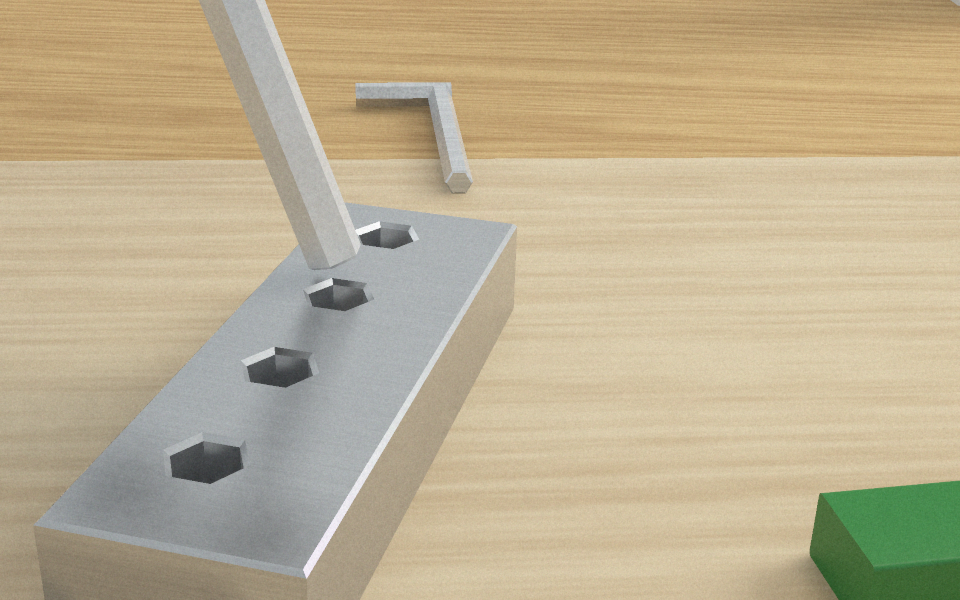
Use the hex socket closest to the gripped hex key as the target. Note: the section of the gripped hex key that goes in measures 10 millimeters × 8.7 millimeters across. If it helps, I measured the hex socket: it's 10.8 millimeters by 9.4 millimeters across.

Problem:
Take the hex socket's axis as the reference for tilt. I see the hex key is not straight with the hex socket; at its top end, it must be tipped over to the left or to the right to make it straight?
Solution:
It must be tipped to the right.
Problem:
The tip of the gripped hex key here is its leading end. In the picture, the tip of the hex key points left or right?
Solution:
right
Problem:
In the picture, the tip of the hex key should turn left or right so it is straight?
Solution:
left
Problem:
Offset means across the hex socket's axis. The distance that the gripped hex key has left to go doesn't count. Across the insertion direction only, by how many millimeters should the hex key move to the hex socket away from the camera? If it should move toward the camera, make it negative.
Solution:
-6.9 mm
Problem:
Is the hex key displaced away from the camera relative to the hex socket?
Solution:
Yes
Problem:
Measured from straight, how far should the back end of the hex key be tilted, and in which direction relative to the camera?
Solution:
8°, toward the camera
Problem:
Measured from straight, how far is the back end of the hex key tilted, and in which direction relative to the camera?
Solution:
8°, away from the camera
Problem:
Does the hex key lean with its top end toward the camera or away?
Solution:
away
